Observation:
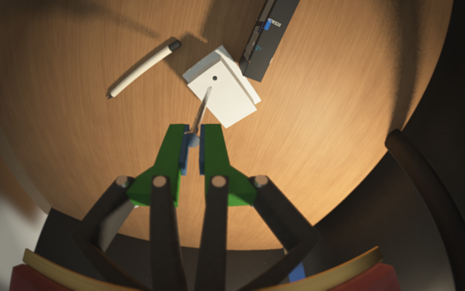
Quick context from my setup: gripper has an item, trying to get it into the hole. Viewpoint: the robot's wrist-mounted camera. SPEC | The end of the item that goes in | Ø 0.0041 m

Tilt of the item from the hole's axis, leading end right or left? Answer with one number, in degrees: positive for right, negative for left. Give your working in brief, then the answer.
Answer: Leading end at (210, 86)
50 mm back along its center line: (199, 115)
If it were straight, that would be at (206, 116)
The difference has a component of 6.6 px left
At about 1.69 px/mm, that's 6.6 / 1.69 = 3.9 mm
Its tail end leans asin(3.9 / 50) = 4° that way, so its leading end points right
Final answer: 4
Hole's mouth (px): (214, 78)
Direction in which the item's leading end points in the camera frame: [0.03, -0.63, 0.78]
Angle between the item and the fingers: 8°
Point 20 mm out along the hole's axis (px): (213, 85)

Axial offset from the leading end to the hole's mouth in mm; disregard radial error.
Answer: Unclear from this far: roughly 7 to 25 mm. A closer look would help.
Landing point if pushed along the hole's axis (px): (212, 79)
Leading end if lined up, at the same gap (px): (213, 85)
